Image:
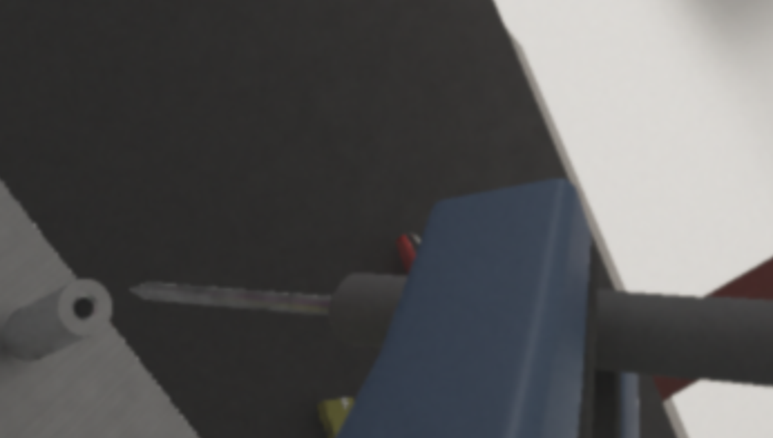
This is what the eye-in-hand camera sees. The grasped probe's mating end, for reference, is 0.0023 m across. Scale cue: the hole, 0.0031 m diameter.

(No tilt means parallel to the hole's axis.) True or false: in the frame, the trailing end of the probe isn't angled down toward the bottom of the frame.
False
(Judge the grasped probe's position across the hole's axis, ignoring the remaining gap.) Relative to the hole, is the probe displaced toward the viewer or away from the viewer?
Away from the viewer
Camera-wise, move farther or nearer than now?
Nearer
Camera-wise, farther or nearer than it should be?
Farther
